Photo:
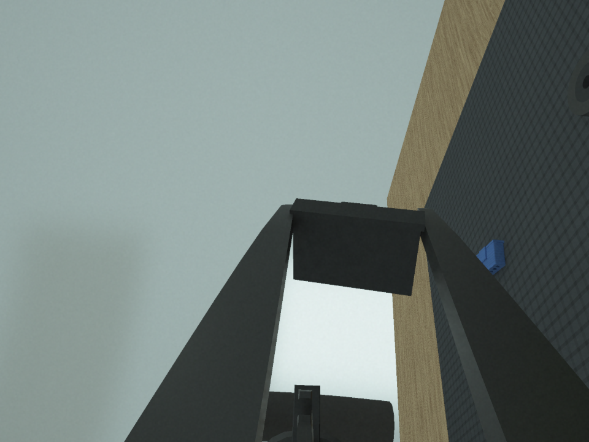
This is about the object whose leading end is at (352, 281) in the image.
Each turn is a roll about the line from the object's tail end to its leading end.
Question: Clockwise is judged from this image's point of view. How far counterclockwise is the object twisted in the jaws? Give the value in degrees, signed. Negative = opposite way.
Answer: -10
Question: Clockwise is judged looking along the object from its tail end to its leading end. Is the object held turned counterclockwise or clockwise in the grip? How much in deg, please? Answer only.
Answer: 10° clockwise
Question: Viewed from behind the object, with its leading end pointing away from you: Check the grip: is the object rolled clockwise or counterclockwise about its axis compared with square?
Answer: clockwise
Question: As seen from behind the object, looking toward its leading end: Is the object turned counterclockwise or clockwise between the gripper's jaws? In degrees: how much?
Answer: 10° clockwise
